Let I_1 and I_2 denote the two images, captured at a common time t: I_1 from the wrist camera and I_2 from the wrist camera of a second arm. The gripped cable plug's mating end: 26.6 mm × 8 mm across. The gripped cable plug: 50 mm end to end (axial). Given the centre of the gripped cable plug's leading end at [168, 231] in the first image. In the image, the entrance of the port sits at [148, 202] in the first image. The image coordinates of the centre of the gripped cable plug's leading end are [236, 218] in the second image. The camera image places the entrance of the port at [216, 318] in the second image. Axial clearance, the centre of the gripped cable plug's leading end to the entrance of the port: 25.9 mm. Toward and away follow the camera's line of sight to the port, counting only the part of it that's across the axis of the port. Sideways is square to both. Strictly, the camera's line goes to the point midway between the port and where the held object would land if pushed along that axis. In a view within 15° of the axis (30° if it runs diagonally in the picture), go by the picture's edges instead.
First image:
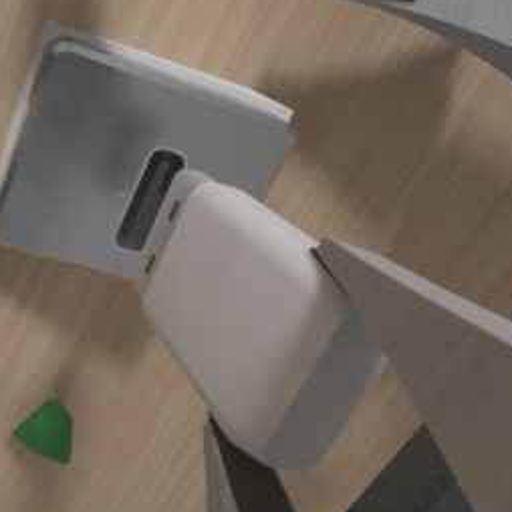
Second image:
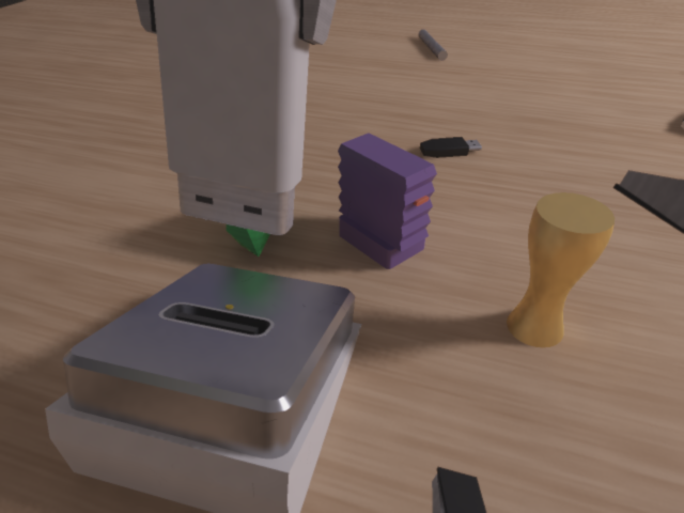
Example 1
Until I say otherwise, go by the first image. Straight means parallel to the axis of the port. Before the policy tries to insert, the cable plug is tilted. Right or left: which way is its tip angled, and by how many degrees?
Left, 10 degrees

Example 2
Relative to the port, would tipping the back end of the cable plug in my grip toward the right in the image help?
No

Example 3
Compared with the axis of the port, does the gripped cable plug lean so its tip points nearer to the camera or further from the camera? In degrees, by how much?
5° nearer

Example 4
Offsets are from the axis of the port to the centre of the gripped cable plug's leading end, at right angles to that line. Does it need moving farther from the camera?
Yes.
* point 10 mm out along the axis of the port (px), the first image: [157, 219]
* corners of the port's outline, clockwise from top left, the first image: [155, 146], [188, 157], [142, 254], [111, 244]
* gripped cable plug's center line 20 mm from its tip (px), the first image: [216, 280]
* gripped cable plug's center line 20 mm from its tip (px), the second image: [235, 133]
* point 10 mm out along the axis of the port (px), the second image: [216, 282]
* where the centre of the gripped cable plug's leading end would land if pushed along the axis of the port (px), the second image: [235, 317]
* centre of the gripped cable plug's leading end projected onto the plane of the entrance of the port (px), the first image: [144, 185]

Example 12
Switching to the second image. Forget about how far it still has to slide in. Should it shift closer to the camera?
Yes

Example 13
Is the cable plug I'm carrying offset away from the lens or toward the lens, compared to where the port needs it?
It's offset away from the lens.
